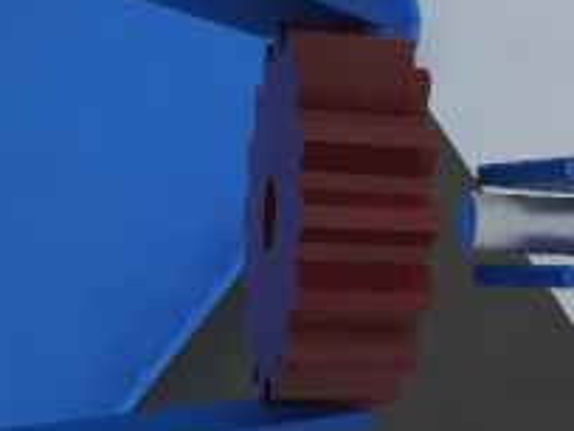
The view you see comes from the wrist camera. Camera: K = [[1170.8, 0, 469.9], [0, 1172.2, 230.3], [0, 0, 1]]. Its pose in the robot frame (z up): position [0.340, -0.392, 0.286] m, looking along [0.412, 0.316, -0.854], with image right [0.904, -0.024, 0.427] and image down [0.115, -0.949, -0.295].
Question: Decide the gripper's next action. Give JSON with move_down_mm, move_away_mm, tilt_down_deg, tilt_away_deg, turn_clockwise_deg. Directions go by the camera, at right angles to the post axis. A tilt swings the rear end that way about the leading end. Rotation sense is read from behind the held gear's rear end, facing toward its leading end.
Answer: {"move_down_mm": -0.2, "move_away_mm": -0.1, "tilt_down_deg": 0, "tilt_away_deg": 0, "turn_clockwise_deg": 0}
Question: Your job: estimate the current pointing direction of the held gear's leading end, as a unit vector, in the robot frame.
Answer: [0.99, 0.04, 0.12]
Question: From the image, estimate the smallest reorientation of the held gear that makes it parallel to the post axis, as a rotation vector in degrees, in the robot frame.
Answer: [0, 0, 0]
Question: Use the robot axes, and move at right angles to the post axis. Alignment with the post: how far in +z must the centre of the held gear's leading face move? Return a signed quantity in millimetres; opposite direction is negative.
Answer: 0.1
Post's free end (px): (467, 221)
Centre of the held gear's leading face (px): (386, 219)
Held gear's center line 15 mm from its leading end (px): (274, 214)
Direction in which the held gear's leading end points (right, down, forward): [0.95, 0.04, 0.32]
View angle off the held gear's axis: 75.4°
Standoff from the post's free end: 11.3 mm
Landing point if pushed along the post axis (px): (466, 223)
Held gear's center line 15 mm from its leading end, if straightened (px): (274, 214)
